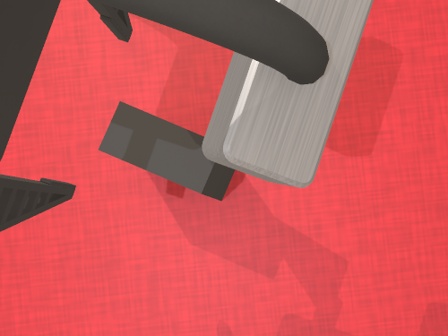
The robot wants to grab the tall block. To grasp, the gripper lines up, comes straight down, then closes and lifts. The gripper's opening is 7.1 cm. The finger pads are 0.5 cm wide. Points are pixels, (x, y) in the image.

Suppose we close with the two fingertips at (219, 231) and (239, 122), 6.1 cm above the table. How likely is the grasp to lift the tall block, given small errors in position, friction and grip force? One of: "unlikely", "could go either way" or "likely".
unlikely
